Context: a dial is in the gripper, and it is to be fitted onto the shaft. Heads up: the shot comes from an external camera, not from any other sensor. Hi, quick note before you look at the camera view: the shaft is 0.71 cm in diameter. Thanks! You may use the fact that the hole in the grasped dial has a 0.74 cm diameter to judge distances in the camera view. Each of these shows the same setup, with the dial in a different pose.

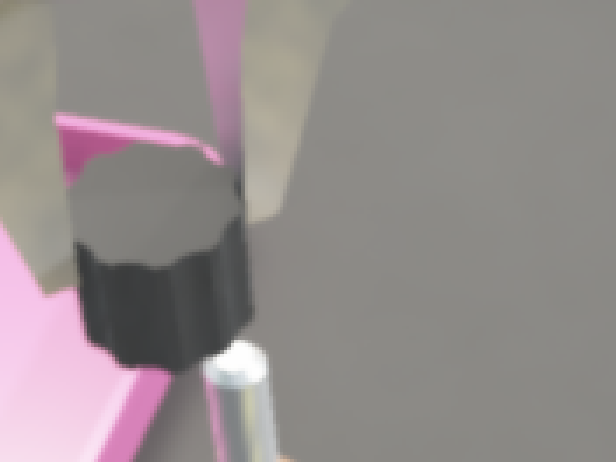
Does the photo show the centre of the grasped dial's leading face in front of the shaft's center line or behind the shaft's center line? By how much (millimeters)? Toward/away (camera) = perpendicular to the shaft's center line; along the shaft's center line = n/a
1.9 mm in front
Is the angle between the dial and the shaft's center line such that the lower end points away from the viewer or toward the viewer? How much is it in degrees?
2° away
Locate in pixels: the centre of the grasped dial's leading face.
(168, 309)
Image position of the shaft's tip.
(234, 356)
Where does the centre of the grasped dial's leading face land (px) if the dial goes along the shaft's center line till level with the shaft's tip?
(179, 376)

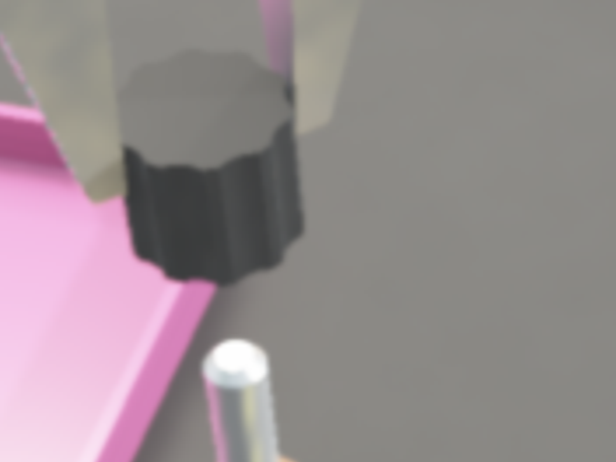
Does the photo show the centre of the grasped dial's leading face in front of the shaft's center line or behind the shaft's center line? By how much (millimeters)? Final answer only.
0.0 mm
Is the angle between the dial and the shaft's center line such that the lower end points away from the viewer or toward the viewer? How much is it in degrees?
0°
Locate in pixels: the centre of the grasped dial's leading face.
(216, 225)
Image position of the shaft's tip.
(234, 356)
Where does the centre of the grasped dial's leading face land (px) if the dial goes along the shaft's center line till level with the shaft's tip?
(234, 356)
